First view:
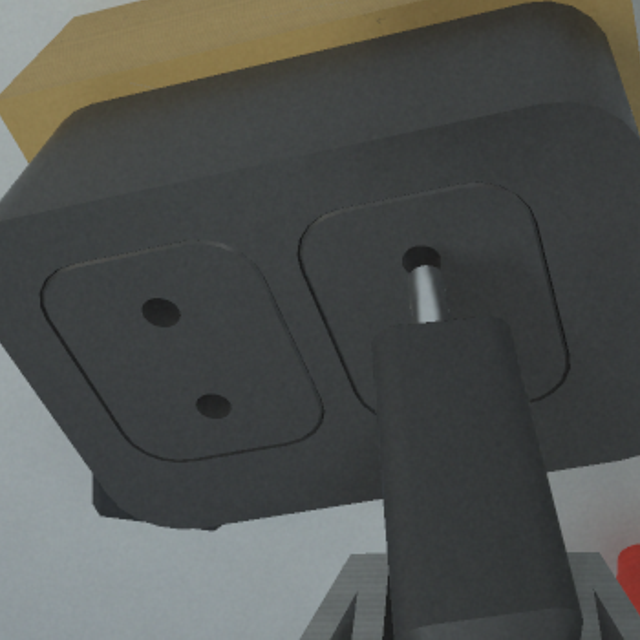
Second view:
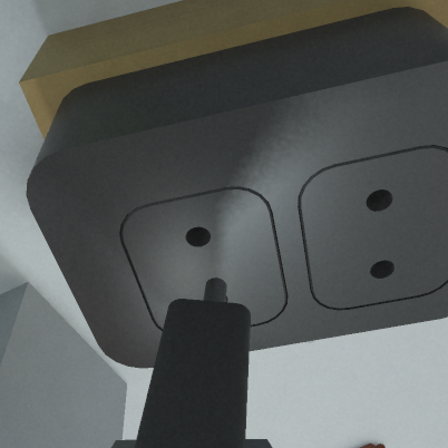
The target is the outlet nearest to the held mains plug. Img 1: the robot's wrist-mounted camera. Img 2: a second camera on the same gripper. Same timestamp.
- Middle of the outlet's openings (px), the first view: (439, 314)
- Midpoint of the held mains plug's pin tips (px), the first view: (427, 331)
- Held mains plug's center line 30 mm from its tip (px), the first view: (458, 545)
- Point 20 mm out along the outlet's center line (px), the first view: (435, 422)
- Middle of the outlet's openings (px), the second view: (207, 270)
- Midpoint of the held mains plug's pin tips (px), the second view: (215, 320)
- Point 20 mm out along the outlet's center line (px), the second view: (212, 338)
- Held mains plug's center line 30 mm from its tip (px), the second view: (200, 439)
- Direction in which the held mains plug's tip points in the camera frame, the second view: [0.13, -0.52, 0.84]
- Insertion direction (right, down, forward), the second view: [-0.01, -0.59, 0.81]
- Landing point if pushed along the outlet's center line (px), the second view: (212, 288)
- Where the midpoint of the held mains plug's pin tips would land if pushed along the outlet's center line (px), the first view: (429, 282)

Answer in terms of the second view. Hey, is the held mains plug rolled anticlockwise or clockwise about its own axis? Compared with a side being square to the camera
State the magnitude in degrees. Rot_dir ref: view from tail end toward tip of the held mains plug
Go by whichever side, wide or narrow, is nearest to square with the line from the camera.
Anticlockwise, 4°

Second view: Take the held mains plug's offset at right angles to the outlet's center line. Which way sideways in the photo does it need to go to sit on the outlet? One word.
left

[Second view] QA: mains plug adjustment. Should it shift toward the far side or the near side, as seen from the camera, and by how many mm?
Near side, 5.7 mm

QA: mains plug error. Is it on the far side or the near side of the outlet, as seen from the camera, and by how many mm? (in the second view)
Far side, 5.7 mm

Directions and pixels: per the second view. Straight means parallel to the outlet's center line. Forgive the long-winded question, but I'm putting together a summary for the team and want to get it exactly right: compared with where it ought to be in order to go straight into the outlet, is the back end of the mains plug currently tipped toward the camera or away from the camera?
Toward

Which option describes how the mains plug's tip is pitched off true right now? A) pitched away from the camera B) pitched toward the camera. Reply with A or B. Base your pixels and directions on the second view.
A

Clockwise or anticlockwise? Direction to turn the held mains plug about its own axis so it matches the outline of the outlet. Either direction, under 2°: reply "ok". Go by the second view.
Anticlockwise

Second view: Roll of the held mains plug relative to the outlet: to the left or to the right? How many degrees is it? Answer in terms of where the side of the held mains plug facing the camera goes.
Right, 13°

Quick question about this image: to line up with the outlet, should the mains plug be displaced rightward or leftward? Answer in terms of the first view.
It should be displaced rightward.

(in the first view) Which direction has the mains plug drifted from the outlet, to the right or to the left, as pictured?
It has drifted to the left.

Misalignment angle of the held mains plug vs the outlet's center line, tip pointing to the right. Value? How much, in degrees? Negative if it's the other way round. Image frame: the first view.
-8

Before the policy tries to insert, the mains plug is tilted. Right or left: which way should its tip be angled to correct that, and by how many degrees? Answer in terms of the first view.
Right, 8 degrees
